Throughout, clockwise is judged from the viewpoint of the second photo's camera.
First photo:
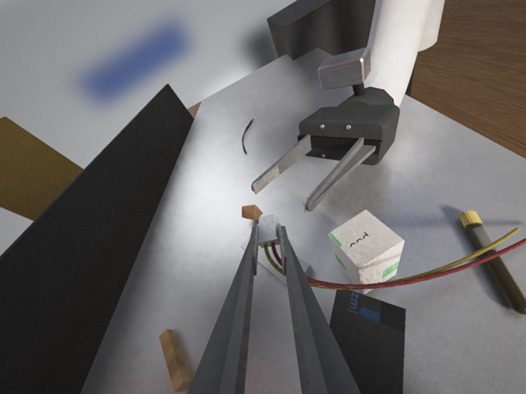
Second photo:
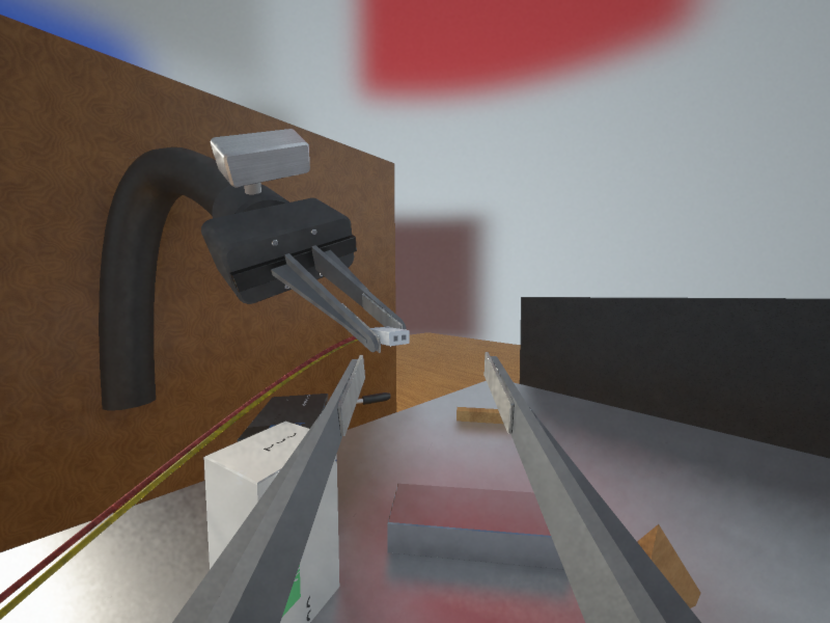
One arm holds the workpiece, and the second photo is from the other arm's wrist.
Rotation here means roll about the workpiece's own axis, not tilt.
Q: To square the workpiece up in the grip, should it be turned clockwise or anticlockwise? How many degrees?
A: Anticlockwise, 22°
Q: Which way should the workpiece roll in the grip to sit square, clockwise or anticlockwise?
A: Anticlockwise
